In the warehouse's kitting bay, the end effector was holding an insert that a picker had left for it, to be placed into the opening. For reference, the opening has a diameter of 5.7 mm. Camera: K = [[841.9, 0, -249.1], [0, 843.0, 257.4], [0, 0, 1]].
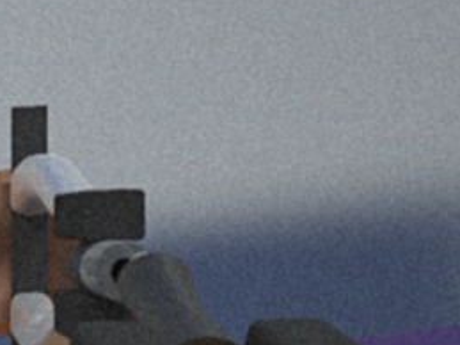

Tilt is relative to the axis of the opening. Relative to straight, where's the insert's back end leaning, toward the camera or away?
It's leaning toward the camera.
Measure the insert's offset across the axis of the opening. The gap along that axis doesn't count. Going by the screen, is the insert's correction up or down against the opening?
The correction is down on the screen.
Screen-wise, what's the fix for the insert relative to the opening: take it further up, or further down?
Take it further down on the screen.
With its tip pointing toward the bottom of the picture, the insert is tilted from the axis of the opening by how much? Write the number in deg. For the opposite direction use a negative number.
-18
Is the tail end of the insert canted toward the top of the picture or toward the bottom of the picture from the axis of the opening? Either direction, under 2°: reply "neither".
Down
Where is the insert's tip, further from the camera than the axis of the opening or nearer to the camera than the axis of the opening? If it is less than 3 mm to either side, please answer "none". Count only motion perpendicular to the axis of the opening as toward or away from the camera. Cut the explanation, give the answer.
none
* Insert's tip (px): (143, 265)
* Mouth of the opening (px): (125, 271)
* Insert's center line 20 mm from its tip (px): (167, 308)
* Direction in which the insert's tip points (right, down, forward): [0.23, -0.34, 0.91]
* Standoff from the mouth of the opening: 11 mm
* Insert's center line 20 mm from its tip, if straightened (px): (186, 272)
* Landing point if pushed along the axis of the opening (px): (125, 262)
